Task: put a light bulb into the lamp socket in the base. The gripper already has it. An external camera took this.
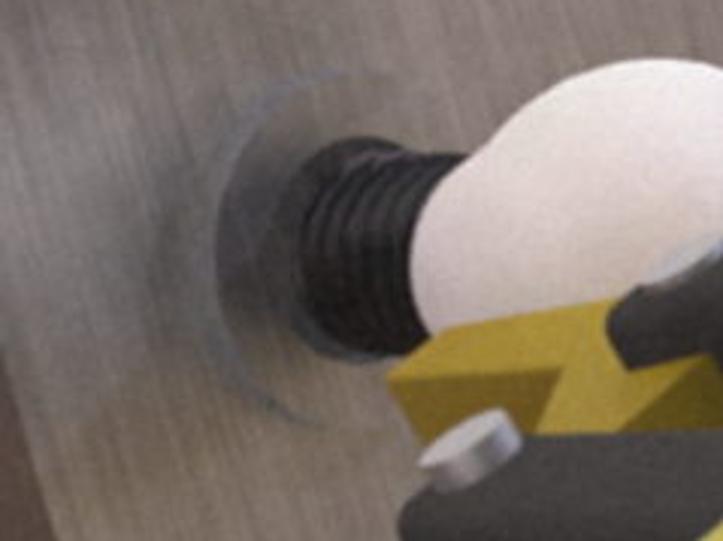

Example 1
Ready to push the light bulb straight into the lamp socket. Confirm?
Yes. It's lined up and straight, so slide it straight in.
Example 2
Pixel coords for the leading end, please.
(369, 251)
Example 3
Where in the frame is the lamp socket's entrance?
(362, 250)
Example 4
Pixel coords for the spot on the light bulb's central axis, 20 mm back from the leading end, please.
(588, 269)
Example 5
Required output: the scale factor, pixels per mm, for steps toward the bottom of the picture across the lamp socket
17.5
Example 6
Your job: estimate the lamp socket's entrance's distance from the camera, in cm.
30.2 cm
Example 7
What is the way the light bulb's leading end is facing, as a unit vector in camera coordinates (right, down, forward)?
[-0.57, 0.00, 0.82]
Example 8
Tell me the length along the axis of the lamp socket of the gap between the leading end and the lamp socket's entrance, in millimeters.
0.1 mm
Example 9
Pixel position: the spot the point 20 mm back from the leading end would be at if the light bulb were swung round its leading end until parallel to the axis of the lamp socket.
(588, 269)
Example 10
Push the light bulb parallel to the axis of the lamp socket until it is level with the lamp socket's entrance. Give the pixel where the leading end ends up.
(368, 251)
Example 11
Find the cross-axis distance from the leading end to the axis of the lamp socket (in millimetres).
0.4 mm
